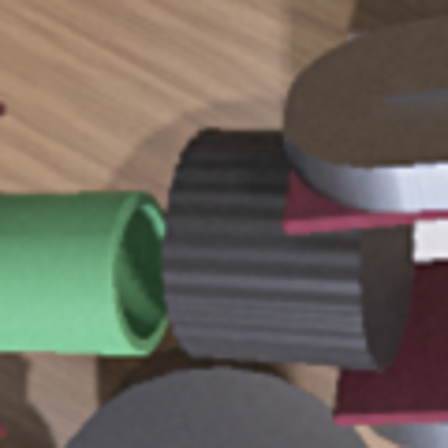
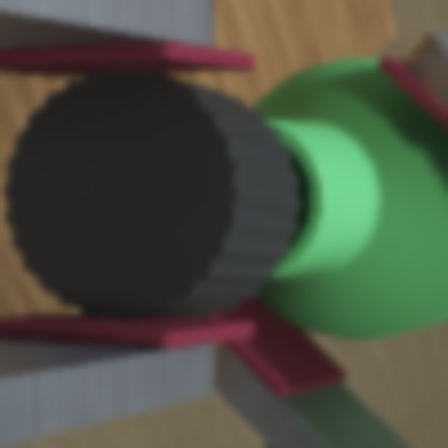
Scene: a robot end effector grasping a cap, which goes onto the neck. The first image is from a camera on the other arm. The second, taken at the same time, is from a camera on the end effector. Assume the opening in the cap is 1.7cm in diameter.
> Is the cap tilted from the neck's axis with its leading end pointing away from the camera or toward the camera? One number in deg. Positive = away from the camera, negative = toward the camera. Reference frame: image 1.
-1
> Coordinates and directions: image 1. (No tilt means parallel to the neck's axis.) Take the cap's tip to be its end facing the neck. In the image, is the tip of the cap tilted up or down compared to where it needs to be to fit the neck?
up
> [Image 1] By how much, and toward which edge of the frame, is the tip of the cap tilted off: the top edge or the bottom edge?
2° toward the top edge
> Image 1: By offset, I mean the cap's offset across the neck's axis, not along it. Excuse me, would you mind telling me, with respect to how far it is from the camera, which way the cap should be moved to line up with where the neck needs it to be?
Nearer the camera
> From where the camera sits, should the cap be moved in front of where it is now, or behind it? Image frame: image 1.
in front
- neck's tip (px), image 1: [145, 272]
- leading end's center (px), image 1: [203, 242]
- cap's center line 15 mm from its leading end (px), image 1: [368, 249]
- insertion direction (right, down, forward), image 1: [-0.86, -0.01, 0.51]
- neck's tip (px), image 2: [247, 199]
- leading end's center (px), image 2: [190, 202]
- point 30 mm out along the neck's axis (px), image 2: [115, 199]
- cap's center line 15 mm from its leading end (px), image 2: [125, 194]
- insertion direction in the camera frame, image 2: [0.39, -0.03, 0.92]
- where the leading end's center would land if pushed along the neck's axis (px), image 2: [208, 202]
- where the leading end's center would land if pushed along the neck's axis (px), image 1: [157, 242]
